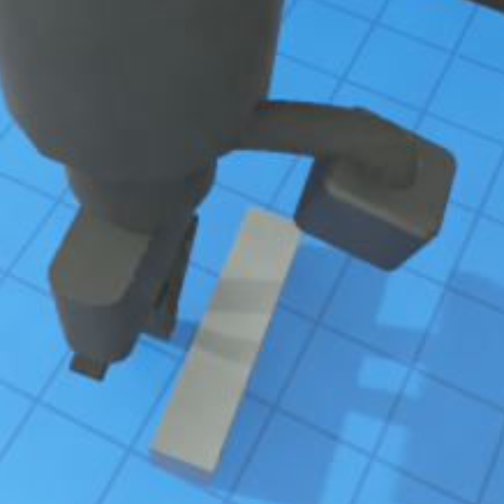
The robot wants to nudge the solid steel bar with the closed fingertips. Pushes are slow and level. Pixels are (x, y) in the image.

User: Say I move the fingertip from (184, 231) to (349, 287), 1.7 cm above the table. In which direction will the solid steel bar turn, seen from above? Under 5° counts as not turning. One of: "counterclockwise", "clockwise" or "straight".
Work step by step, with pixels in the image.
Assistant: In the image, it goes mostly right.
The center of mass is at (230, 340).
The push's line passes above the center of mass.
Pushing right, above the center of mass, turns it clockwise.
Answer: clockwise
